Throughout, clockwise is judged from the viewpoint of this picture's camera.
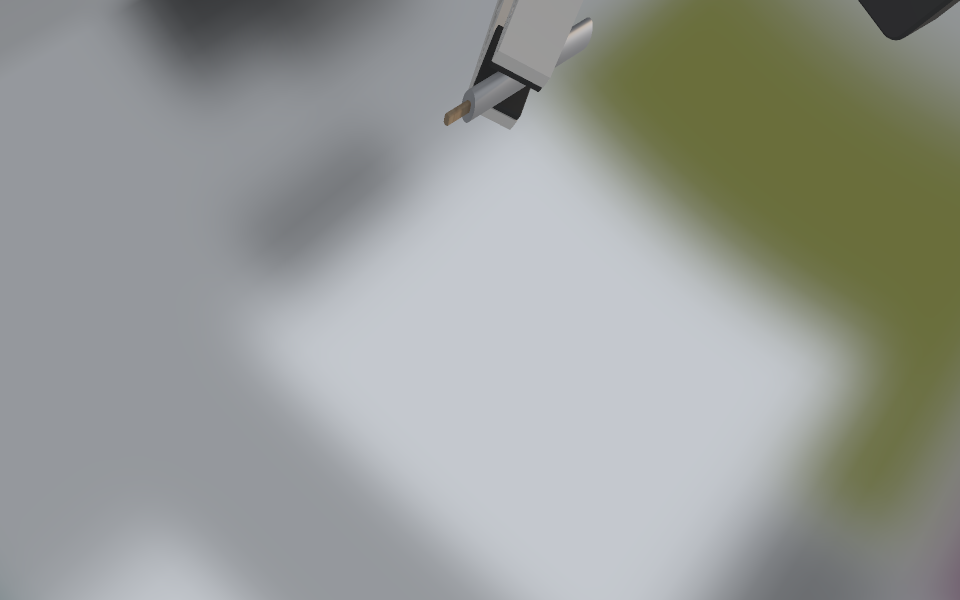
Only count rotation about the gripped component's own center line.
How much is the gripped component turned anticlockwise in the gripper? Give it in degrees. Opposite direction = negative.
15
